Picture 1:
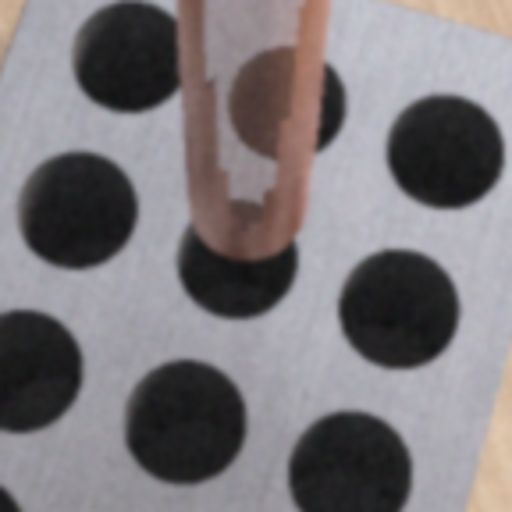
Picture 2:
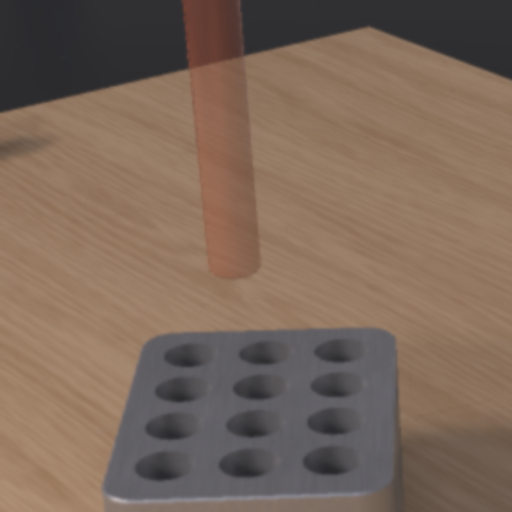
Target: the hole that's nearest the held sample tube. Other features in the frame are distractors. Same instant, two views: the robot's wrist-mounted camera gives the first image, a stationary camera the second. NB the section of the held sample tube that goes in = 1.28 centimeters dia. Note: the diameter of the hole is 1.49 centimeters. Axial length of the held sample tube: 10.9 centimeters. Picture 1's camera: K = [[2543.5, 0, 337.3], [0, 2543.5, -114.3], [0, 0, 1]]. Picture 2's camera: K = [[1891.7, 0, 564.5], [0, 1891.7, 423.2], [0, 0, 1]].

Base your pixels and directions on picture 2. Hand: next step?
Shift the held sample tube 2 mm right and 3 mm toward the camera. Then slide it straight in.
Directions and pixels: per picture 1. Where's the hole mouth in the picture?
(237, 259)
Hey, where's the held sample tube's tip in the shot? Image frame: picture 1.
(248, 202)
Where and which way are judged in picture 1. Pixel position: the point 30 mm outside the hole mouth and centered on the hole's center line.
(237, 200)
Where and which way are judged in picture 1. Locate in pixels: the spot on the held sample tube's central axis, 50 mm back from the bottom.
(252, 52)
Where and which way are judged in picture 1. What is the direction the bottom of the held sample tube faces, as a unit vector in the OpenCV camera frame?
[-0.04, 0.38, 0.93]
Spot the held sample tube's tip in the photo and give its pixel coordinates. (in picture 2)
(234, 269)
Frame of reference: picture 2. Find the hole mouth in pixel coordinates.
(255, 423)
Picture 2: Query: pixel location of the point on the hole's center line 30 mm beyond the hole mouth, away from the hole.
(246, 317)
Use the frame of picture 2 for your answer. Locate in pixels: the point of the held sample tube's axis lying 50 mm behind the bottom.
(217, 75)
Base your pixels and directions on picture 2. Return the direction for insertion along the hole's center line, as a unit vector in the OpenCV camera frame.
[0.00, 0.88, 0.48]
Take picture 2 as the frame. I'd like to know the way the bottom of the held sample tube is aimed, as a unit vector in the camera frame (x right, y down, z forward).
[-0.01, 0.87, 0.50]
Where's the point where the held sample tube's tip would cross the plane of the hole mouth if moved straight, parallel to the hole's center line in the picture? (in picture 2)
(248, 418)
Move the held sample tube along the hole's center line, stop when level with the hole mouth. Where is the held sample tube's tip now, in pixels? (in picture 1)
(247, 284)
